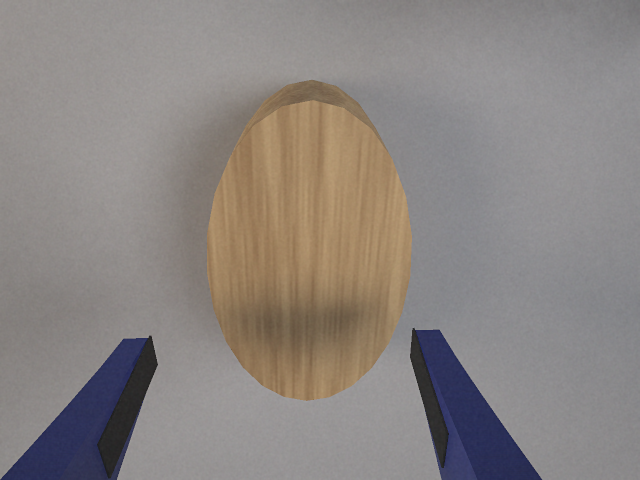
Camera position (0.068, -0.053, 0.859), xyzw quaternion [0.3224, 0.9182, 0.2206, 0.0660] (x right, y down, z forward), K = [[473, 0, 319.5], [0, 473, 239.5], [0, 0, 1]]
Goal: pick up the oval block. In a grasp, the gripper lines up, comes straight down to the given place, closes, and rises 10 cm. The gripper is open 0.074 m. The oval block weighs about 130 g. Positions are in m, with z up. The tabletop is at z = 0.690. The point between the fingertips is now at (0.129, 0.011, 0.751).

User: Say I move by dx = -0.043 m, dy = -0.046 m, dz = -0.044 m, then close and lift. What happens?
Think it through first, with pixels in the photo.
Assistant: Open fingertips: (182, 98) and (419, 93)
Their height above the table: 0.017 m
Way in: clear.
The fingers overlap it by 0.021 m from their tips.
They meet a corner or a slope.
That's too steep for friction to hold.
Answer: It slips out as the fingers close.

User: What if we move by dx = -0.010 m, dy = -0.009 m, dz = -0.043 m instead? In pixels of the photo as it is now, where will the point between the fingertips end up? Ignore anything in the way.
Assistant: (295, 239)

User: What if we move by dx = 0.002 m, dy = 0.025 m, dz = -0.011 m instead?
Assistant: (329, 375)
